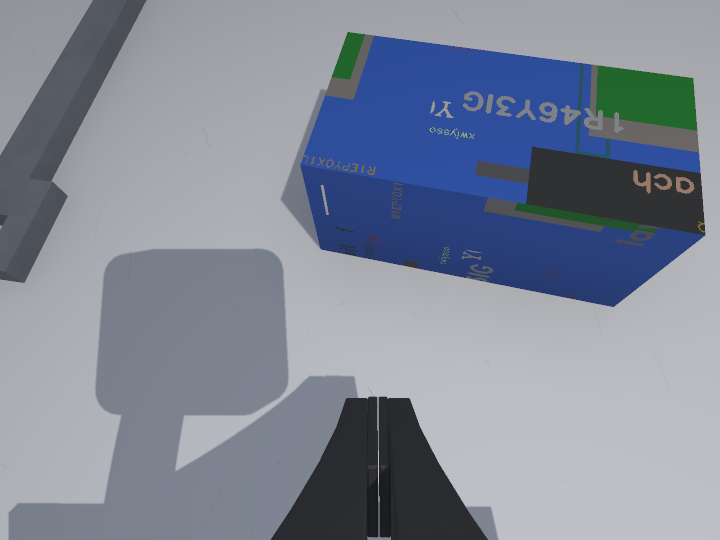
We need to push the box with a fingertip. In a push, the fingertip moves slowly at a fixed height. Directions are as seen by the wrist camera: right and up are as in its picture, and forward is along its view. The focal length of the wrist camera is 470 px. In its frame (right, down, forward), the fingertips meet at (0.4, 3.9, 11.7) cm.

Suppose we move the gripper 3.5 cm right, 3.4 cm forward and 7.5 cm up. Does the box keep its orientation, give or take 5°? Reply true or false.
true
